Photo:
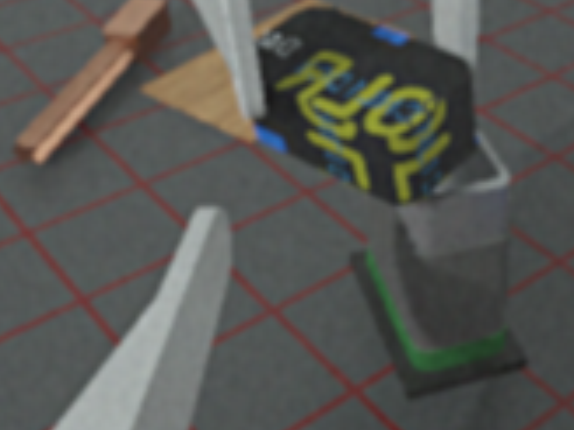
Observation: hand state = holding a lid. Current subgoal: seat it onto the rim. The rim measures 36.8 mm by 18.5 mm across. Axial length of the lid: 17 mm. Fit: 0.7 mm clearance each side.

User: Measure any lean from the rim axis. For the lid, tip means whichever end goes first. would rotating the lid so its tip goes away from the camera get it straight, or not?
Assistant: no
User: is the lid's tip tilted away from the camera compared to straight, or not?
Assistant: yes
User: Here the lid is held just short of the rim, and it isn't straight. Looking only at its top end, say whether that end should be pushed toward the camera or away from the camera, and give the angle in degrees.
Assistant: Away from the camera, 6°
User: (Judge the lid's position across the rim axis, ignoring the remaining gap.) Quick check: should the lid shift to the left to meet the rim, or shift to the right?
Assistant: It should shift to the right.
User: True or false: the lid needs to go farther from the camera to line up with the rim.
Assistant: True
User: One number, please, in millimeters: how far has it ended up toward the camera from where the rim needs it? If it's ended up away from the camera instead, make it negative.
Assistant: +2.0 mm
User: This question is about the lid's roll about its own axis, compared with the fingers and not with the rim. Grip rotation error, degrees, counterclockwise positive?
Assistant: +31°
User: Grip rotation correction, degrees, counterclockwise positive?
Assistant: -31°
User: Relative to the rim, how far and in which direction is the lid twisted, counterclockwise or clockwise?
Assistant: It's twisted 31° counterclockwise.
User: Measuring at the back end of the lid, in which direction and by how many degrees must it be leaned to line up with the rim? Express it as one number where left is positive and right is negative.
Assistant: -7°
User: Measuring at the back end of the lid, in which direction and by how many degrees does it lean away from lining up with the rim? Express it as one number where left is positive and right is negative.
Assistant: +7°
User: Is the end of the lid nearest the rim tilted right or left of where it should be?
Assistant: right
